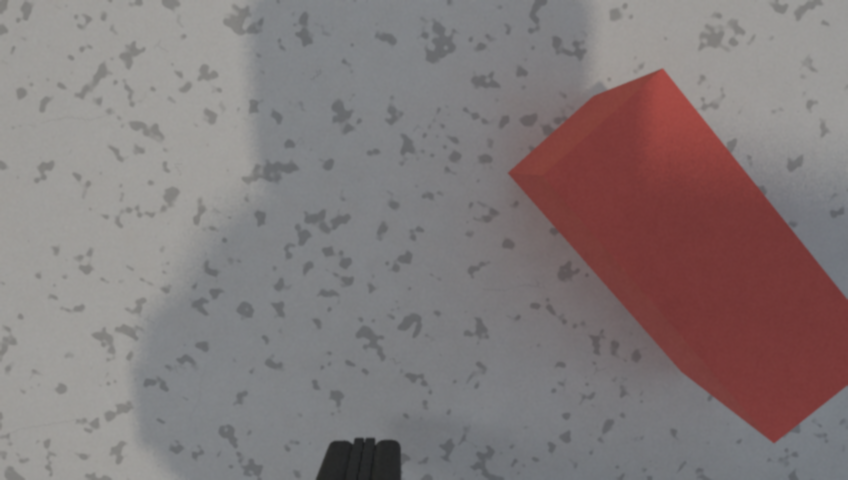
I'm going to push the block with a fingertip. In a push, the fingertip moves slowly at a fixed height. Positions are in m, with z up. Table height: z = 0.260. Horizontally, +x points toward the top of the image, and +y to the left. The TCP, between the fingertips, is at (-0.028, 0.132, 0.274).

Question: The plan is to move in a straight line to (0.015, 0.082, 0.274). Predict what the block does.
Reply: It slides, and turns clockwise by about 25° (seen from above).

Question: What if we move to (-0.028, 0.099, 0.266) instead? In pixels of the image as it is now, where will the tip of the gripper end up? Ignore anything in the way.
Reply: (529, 437)
